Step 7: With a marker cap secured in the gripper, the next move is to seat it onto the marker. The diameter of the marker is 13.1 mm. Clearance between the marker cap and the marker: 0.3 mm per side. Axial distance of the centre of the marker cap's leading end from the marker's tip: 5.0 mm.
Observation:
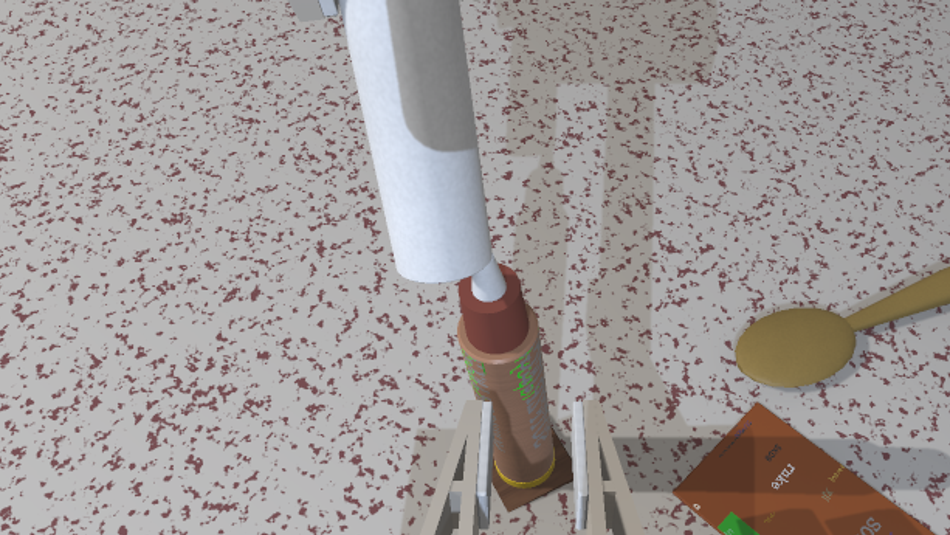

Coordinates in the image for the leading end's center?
[444, 261]
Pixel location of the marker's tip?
[482, 257]
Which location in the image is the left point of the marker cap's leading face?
[396, 269]
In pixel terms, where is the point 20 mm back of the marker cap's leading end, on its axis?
[424, 143]
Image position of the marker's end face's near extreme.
[485, 265]
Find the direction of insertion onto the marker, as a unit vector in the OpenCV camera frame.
[0.07, 0.48, 0.88]
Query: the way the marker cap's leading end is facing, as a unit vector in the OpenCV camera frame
[0.09, 0.81, 0.58]
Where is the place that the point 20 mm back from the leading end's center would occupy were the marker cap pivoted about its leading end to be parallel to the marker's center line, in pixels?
[420, 176]
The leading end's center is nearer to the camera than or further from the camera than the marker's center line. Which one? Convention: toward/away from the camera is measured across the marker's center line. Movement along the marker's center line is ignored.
nearer
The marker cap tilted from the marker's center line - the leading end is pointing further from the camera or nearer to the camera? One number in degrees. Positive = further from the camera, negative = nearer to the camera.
-25
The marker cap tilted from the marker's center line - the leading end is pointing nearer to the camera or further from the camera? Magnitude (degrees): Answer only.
25° nearer
